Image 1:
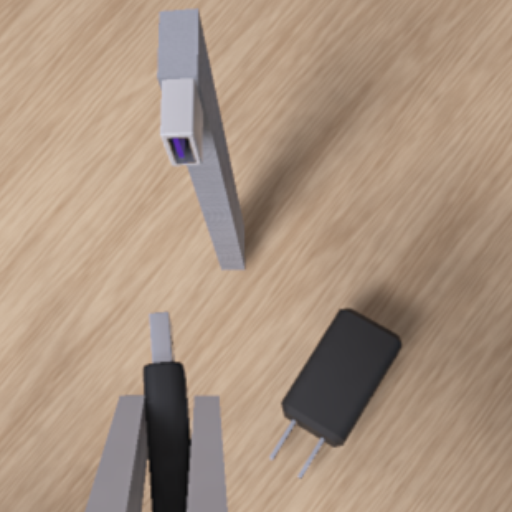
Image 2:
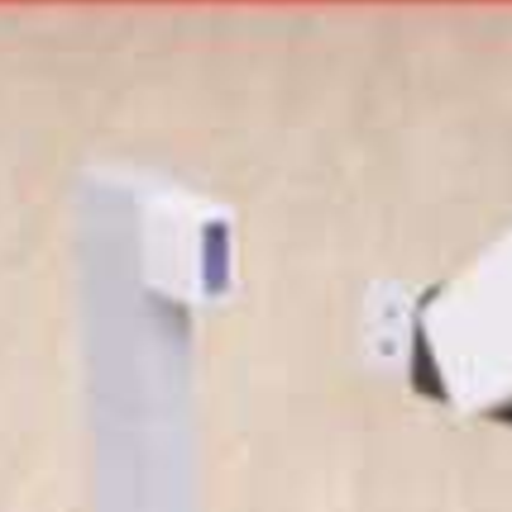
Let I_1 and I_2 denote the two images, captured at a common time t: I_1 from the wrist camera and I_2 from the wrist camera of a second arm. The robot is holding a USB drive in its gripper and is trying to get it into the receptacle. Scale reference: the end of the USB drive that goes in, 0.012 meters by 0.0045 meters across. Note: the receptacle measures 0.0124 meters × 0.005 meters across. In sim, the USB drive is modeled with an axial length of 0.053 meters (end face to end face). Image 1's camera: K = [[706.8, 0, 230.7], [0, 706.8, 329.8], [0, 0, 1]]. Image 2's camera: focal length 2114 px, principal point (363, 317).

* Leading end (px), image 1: (161, 319)
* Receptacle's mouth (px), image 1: (182, 150)
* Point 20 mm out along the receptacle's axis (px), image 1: (180, 224)
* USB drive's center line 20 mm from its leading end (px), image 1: (167, 404)
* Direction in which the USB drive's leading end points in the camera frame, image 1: [-0.10, -0.96, 0.27]
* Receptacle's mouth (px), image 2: (215, 259)
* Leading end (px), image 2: (372, 319)
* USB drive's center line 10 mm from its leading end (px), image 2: (422, 335)
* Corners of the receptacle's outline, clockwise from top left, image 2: (202, 225), (227, 219), (229, 292), (204, 298)
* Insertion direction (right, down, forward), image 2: [-0.63, -0.24, 0.74]
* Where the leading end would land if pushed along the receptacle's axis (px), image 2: (196, 253)
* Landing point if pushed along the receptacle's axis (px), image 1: (166, 147)
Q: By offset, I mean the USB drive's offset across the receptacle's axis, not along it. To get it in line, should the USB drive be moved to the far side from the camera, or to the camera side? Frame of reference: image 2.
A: To the far side from the camera, 4.1 mm.
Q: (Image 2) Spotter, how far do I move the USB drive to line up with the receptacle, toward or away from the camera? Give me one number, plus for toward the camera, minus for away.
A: -4.1 mm
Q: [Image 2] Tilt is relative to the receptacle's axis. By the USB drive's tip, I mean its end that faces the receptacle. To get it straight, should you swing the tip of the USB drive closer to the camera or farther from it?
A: farther
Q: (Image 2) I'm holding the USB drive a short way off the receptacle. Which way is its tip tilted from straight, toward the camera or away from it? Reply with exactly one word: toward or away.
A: toward
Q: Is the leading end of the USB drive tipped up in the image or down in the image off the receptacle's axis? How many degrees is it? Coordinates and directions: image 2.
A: 2 degrees down
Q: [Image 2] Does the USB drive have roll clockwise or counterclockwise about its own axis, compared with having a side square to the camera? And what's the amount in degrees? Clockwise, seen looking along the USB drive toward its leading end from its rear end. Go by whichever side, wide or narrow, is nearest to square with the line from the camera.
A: 19 degrees counterclockwise
